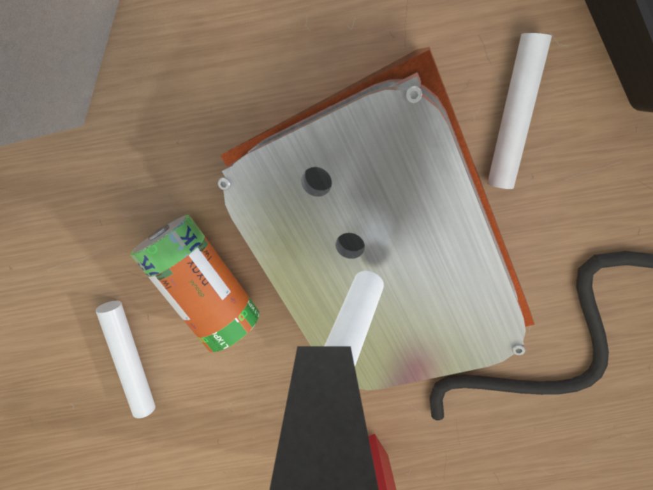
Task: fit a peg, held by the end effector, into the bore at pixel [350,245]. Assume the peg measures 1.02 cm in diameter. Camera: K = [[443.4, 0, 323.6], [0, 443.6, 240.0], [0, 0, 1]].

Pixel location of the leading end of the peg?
(369, 282)
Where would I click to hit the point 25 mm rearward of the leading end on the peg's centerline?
(347, 336)
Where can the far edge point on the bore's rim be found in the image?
(347, 258)
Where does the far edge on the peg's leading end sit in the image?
(366, 292)
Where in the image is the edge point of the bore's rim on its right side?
(364, 249)
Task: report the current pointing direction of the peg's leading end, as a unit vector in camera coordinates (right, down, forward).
[0.34, -0.58, 0.74]
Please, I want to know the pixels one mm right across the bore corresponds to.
2.8
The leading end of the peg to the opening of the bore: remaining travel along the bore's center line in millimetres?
9.8 mm
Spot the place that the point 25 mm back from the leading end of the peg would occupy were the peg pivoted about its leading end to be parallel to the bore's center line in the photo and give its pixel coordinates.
(358, 329)
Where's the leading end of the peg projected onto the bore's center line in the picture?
(345, 259)
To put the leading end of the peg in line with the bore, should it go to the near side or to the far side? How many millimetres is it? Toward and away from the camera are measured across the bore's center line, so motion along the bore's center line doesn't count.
Near side, 6.3 mm
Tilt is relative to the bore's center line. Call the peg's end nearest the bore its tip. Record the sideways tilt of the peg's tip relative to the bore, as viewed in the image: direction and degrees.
Right, 6.2°
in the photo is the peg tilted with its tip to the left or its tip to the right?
right
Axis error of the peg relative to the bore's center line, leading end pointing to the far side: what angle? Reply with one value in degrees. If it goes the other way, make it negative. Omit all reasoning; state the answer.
-10.1
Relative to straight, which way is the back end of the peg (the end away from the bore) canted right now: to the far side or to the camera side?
Far side
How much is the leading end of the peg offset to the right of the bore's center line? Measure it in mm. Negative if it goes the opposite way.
9.6
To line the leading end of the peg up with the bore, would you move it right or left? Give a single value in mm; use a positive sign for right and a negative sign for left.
-9.6
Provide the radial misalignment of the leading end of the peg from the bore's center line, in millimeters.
11.4 mm
